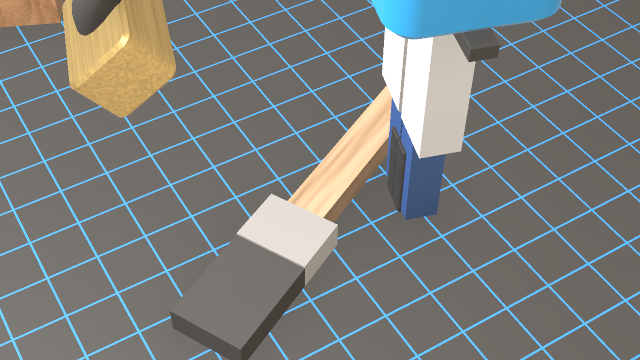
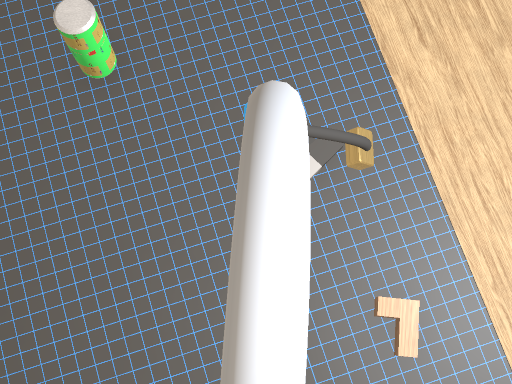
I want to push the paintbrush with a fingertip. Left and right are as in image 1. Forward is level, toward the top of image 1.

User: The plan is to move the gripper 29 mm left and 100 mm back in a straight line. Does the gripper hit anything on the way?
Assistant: No.
